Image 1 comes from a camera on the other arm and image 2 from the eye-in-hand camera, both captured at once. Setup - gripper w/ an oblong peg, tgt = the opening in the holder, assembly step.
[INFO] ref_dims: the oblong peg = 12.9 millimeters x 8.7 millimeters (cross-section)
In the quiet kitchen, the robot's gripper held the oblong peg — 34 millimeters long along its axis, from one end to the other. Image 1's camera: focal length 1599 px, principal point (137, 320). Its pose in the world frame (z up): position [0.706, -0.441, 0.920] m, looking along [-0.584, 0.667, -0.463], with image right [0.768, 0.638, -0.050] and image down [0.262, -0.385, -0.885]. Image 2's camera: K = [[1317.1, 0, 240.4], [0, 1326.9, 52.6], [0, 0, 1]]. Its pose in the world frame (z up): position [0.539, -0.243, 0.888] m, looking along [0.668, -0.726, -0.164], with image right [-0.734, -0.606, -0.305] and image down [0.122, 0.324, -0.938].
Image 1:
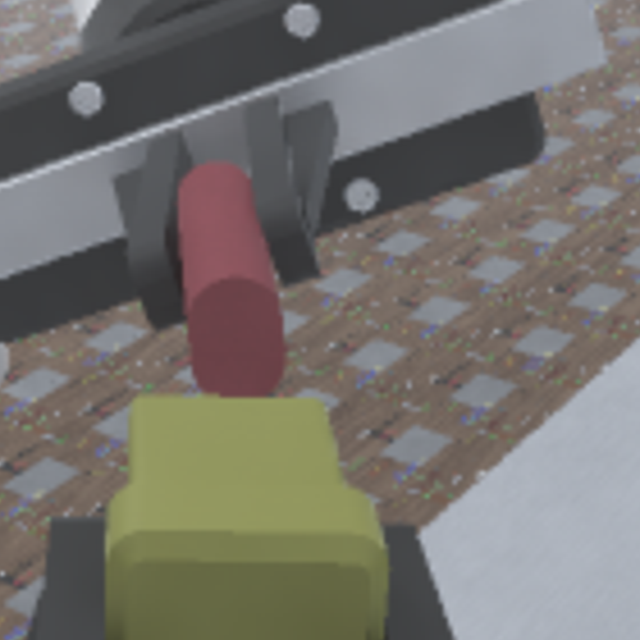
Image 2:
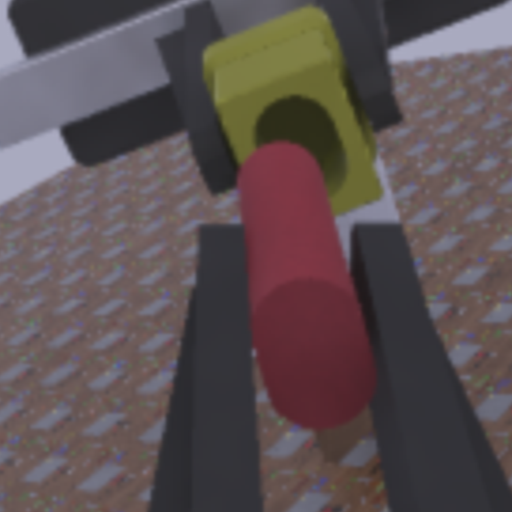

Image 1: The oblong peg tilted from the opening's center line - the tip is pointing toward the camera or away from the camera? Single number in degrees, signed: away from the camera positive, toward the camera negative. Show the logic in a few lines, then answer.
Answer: Tip at (236, 342)
30 mm back along its center line: (219, 228)
If it were straight, that would be at (219, 228)
The difference has a component of 0.0 px toward the camera
At about 8.65 px/mm, that's 0.0 / 8.65 = 0.0 mm
Its rear end leans asin(0.0 / 30) = 0° that way
Final answer: 0

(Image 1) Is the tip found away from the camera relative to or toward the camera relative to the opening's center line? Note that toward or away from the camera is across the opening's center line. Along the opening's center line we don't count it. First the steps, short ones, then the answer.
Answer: Image 1: tip at (236, 342), opening at (222, 504)
Image 2: tip at (285, 202), opening at (301, 150)
Let g be the gap along the axis, d the offset away from image 1's camera, and s the offset to the right in image 1
s ≈ 2.9 mm
In image 1 it looks 14.5 mm out along the axis: 0.5 g - 0.86 d + 0.02 s = 14.5
In image 2 it looks 4.7 mm out along the axis: 0.32 g + 0.95 d - 0.02 s = 4.7
Solving: g = 23.7 mm, d = -3.0 mm
Final answer: Toward

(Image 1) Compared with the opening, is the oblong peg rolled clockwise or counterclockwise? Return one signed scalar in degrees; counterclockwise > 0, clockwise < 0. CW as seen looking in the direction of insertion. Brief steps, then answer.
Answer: Across its tip, its midline runs from (188, 346) to (284, 338)
Matched to the opening, that would run from (188, 341) to (284, 343)
So it's rolled about 6° clockwise
Final answer: -6

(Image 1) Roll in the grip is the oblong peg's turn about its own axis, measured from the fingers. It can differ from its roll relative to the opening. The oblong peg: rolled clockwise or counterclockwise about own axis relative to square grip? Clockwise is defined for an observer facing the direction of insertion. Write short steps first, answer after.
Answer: Across its tip, its midline runs from (188, 346) to (284, 338)
Square in the fingers, that would run from (191, 357) to (281, 326)
So it's rolled about 15° counterclockwise
Final answer: Counterclockwise
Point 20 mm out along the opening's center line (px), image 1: (211, 392)
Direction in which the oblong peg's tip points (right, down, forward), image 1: [0.00, 0.40, -0.92]
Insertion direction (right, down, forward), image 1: [0.00, 0.40, -0.92]
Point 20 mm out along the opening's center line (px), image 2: (315, 209)
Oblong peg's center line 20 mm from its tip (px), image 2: (300, 281)
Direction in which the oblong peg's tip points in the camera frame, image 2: [-0.03, -0.24, 0.97]
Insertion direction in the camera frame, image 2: [-0.03, -0.24, 0.97]
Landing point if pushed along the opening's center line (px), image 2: (272, 133)
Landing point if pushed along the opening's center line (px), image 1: (255, 467)

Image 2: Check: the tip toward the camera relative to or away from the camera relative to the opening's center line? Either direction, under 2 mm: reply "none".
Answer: Toward
